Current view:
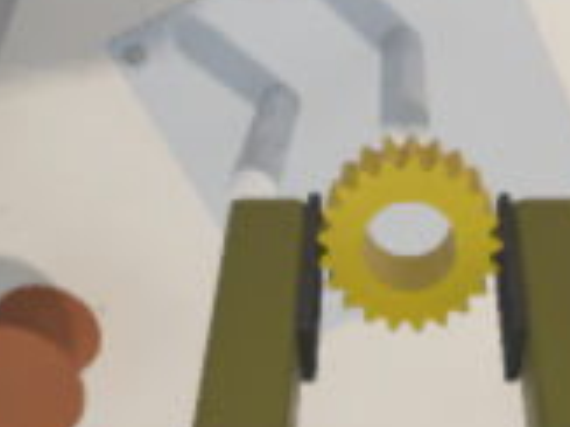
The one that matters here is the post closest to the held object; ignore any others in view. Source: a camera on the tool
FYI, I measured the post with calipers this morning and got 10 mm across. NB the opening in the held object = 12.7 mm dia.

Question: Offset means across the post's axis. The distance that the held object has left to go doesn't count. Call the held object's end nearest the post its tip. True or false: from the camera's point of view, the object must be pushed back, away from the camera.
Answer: True

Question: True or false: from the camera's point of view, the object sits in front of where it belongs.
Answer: True

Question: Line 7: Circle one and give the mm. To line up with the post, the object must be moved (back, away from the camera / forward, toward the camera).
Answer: Back, away from the camera, 2.6 mm

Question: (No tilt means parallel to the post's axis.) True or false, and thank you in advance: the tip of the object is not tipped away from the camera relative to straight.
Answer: False

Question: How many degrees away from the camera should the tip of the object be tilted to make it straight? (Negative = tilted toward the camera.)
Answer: -9°
